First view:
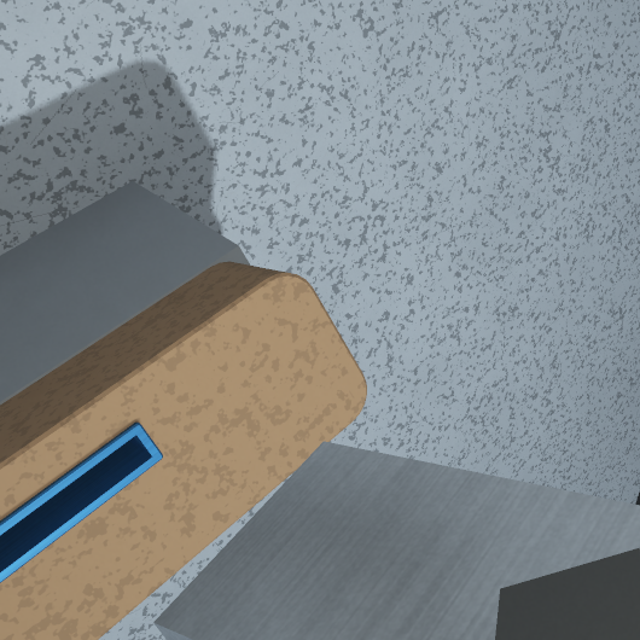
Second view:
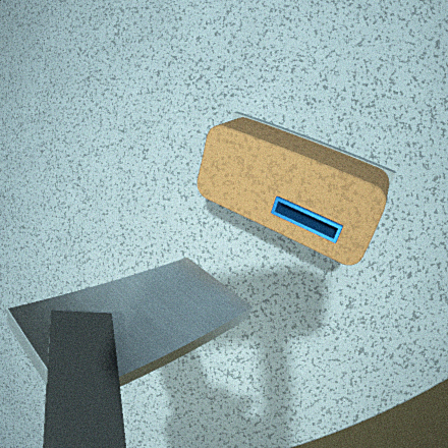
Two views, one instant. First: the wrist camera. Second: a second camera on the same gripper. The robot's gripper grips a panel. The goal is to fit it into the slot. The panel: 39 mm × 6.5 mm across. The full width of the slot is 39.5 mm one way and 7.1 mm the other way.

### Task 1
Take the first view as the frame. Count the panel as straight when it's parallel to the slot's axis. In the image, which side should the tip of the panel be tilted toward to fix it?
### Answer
Right
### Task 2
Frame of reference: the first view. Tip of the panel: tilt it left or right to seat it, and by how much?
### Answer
Right by 12.9°
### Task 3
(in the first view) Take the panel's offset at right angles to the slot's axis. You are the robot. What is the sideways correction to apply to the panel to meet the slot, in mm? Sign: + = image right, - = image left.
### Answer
-8.7 mm
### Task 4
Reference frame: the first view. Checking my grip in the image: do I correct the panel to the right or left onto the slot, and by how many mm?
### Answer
Left, 8.7 mm
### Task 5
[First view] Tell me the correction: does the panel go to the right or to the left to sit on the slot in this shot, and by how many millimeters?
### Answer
To the left, 8.7 millimeters
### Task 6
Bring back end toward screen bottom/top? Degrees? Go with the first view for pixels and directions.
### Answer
Toward screen bottom, 1.9°
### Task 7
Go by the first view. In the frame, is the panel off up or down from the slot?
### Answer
up
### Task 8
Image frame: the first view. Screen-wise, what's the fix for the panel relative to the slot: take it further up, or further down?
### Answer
Take it further down on the screen.
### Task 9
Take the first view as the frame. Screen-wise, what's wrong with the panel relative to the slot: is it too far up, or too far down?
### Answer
It's too far up on the screen.
